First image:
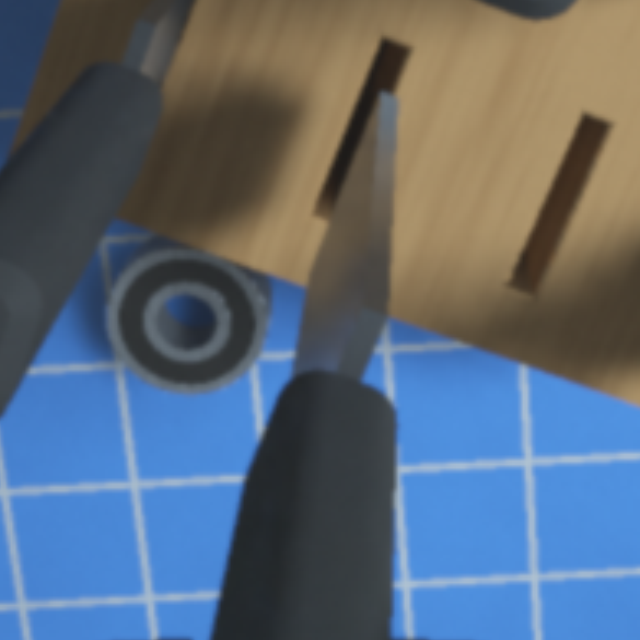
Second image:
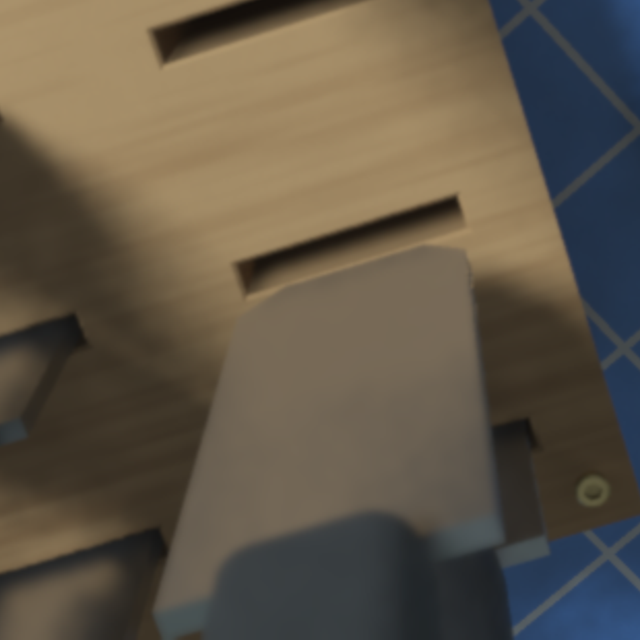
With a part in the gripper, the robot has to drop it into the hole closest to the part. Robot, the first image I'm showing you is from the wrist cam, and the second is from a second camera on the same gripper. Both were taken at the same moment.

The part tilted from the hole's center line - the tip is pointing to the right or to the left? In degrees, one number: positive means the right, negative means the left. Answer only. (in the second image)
0

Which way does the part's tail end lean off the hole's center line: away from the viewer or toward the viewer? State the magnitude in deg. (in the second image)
0°

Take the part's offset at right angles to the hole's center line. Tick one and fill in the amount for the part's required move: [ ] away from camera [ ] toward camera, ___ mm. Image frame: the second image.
Away from camera, 0.7 mm

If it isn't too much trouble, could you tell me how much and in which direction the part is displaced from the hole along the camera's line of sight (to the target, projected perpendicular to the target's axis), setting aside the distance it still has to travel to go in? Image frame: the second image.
0.7 mm toward the camera
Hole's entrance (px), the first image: x=359, y=133
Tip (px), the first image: x=355, y=165
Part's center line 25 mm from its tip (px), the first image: x=346, y=238
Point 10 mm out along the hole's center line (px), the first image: x=355, y=157
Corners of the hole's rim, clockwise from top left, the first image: x=380, y=37, x=409, y=48, x=338, y=226, x=309, y=216
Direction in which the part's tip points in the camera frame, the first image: [0.00, -0.25, 0.97]
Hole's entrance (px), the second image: x=351, y=247
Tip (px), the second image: x=355, y=270
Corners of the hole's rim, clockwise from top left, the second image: x=235, y=265, x=457, y=196, x=468, y=229, x=247, y=296
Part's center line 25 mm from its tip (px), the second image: x=348, y=350
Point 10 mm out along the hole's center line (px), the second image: x=349, y=273
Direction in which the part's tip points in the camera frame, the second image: [0.00, -0.25, 0.97]
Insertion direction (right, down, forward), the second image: [-0.01, -0.25, 0.97]
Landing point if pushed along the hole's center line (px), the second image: x=357, y=242
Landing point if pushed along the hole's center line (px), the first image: x=359, y=140

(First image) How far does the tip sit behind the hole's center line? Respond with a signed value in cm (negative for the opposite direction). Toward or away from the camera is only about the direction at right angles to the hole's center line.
0.09

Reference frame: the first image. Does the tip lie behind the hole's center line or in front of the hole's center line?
Behind
